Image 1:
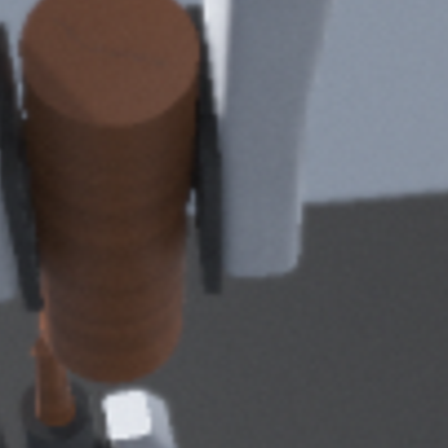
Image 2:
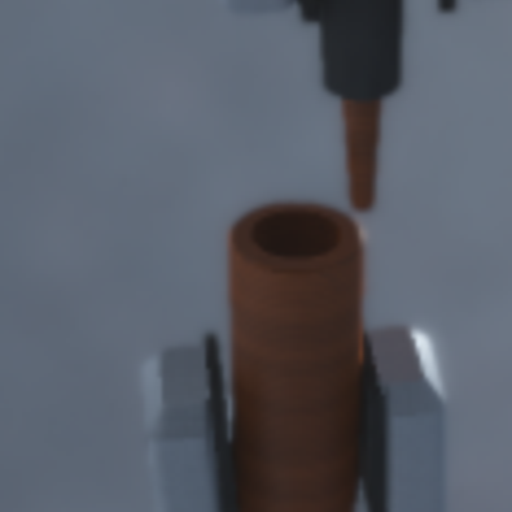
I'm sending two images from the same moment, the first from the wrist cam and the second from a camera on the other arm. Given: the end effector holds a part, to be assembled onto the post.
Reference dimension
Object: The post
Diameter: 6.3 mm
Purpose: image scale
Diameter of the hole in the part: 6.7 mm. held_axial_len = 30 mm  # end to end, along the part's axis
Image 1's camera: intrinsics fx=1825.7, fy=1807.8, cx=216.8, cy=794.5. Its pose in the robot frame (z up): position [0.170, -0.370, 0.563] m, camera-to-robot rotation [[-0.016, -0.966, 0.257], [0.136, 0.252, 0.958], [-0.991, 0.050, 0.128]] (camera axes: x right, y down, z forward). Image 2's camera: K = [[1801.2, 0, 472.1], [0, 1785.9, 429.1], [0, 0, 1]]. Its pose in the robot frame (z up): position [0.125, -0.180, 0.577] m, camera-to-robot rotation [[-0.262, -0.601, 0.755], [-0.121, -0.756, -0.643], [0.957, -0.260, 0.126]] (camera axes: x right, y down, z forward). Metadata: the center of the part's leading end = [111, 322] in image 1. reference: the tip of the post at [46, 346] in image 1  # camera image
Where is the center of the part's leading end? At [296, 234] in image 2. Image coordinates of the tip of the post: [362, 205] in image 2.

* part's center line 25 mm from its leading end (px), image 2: [295, 491]

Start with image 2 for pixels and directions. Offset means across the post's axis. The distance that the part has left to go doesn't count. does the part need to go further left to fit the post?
no

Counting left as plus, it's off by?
4.8 mm
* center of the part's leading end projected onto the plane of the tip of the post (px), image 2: [296, 208]
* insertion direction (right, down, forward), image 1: [-0.02, 0.26, 0.97]
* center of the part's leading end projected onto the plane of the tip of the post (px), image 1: [112, 337]
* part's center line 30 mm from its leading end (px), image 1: [109, 53]

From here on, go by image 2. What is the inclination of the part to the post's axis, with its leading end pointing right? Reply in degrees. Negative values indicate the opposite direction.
1.7

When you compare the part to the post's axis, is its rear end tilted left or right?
left
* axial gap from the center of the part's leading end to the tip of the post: 2.2 mm
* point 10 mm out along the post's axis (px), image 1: [37, 274]
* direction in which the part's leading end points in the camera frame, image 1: [-0.05, 0.26, 0.96]
